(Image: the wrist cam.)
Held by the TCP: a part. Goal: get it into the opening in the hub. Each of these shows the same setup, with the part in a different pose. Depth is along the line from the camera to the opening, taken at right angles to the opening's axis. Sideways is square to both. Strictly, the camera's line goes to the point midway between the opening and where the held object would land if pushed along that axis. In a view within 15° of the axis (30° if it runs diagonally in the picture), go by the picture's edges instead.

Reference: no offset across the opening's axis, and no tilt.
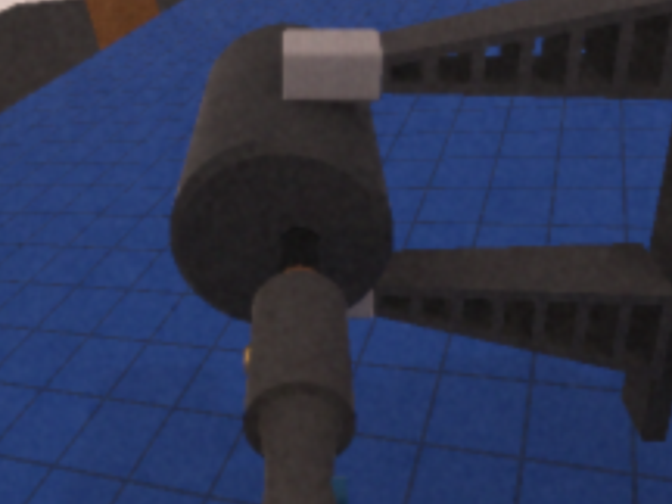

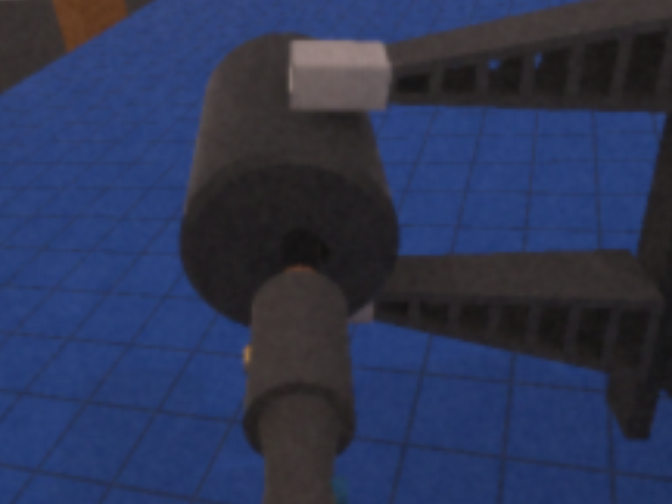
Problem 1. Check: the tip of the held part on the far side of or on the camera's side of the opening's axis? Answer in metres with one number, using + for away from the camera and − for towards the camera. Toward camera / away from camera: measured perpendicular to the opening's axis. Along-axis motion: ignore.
-0.0031
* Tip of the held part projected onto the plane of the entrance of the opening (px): (299,239)

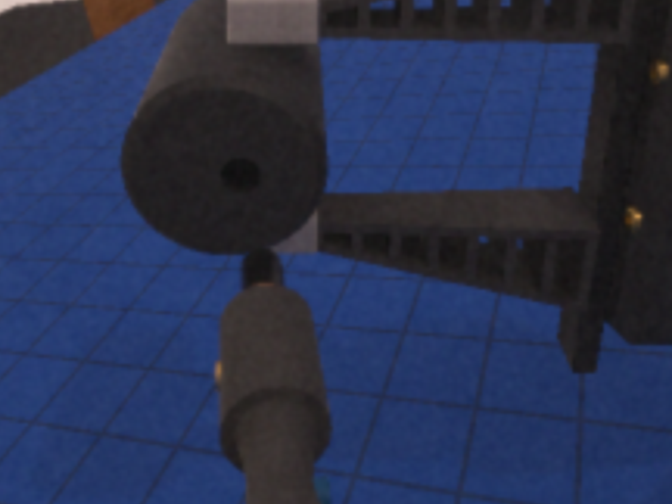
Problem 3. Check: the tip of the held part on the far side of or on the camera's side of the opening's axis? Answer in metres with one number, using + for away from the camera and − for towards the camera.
0.0089
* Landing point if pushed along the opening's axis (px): (264,217)

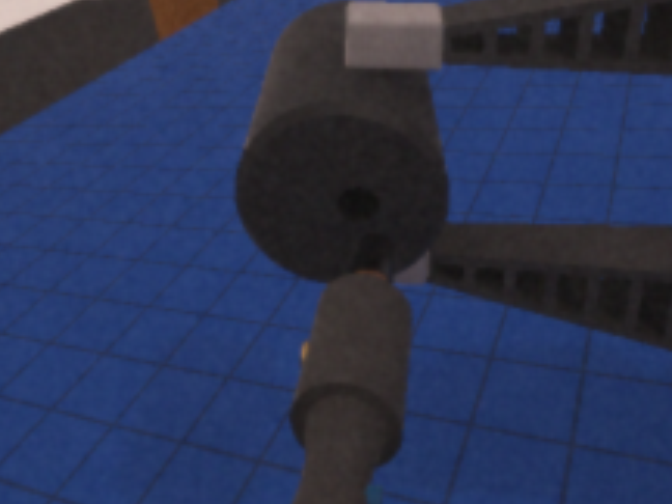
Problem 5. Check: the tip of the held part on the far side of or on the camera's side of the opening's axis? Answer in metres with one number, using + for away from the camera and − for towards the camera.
0.0034
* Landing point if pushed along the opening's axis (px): (375,221)

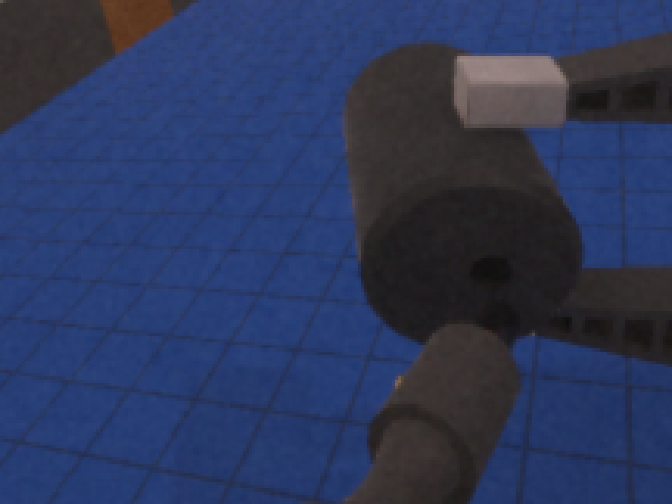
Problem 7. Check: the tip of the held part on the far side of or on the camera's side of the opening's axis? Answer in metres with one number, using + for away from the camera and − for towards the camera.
0.0028
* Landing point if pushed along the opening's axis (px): (490,287)

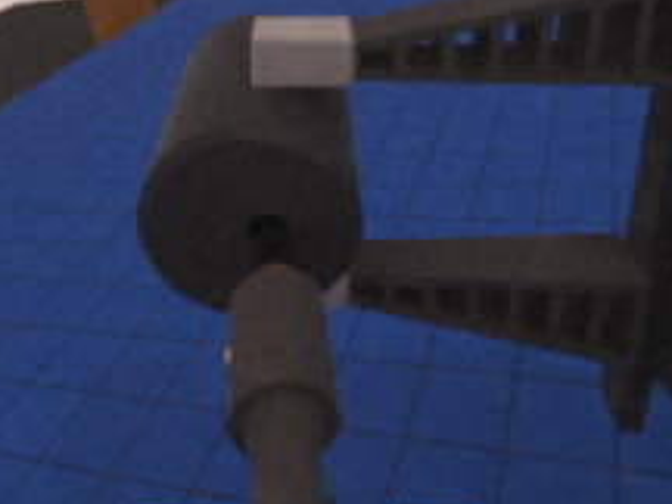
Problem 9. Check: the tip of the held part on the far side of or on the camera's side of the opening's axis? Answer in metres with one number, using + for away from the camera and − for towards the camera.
0.0016
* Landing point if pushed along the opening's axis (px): (273,240)
